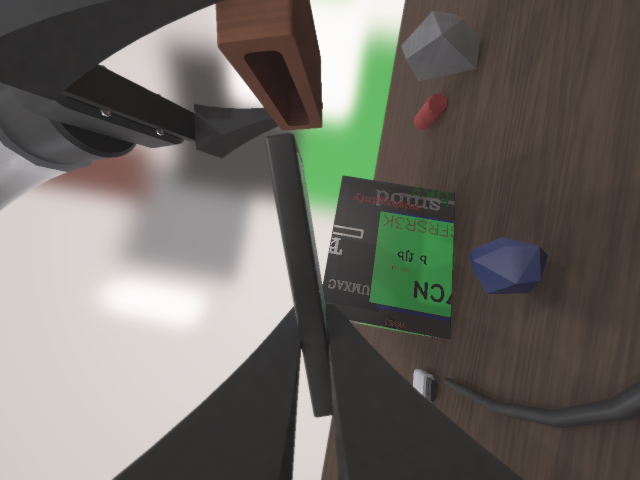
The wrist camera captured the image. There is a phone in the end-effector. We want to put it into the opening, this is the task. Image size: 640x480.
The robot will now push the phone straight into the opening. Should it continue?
No. Tilt the phone's rear end 8 deg to the left and 5 deg toward the viewer, pivoting on its tip. Turn it 8 deg anticlockwise, as seen from its rear end. Shift the phone 6 mm away from the viewer. Then guide it straight in.
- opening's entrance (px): (285, 98)
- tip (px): (287, 151)
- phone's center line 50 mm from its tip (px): (304, 251)
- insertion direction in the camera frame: [-0.02, -1.00, -0.06]
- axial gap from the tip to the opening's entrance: 28 mm
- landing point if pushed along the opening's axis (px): (286, 92)
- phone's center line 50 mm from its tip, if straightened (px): (290, 254)
